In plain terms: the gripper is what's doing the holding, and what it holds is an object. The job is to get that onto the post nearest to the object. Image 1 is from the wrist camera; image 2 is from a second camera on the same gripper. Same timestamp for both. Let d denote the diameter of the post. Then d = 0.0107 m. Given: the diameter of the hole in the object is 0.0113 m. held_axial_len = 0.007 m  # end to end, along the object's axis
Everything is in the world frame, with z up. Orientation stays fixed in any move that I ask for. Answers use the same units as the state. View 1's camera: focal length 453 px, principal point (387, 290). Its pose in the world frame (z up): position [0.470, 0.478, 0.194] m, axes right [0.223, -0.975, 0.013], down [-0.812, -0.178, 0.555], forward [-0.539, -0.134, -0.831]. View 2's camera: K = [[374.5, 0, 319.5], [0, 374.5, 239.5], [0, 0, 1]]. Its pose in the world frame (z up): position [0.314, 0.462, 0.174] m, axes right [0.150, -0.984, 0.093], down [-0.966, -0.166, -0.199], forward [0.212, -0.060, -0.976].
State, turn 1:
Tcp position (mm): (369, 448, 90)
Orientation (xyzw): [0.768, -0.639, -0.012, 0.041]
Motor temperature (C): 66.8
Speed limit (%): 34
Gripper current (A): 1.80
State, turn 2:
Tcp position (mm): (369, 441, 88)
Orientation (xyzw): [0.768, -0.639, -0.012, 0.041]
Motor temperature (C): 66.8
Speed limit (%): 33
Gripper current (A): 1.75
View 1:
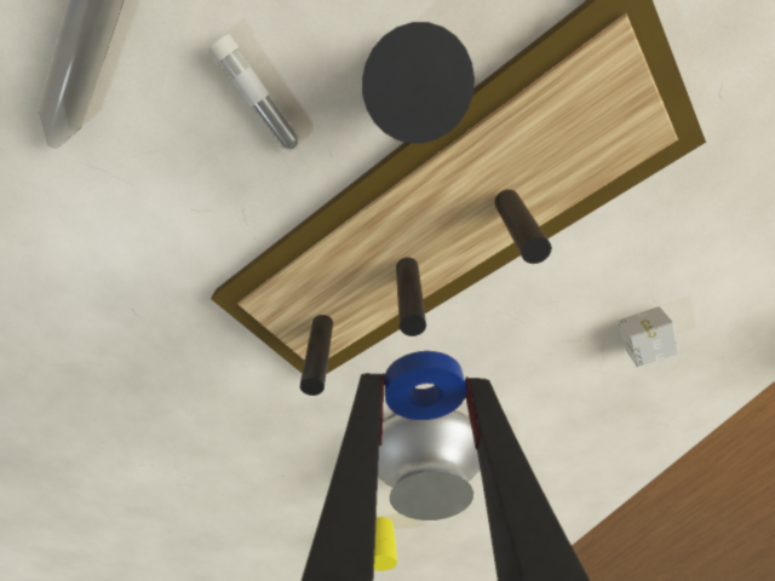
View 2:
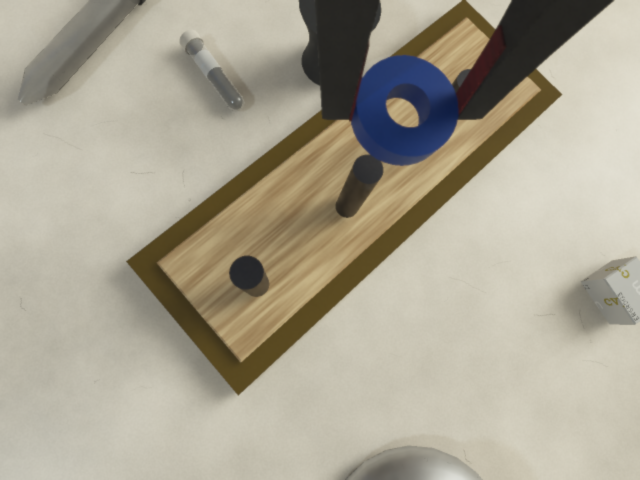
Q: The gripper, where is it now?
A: (369, 441, 88)

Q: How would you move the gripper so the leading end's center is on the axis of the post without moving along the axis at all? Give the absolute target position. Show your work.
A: Now at (369, 441, 88)
Move by (-2, 1, 0)
x: 369 - 2 = 367
y: 441 + 1 = 442
z: 88 + 0 = 88
So: (367, 442, 88)

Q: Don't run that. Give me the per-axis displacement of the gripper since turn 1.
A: (0, -7, -2)

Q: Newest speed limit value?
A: 33%
